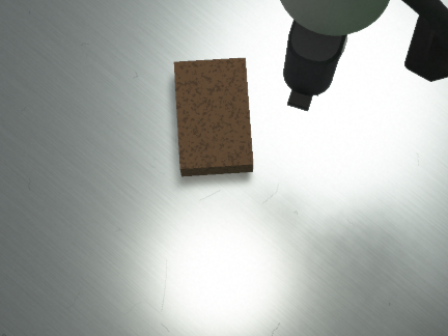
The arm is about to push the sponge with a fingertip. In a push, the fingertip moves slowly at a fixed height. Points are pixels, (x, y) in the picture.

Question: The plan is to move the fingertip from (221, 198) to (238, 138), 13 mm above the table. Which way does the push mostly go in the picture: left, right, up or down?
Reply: up

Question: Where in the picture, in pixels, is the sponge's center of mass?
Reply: (213, 117)

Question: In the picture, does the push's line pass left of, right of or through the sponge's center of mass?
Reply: Right of it

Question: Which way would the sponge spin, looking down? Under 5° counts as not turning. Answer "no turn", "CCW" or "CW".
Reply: CCW
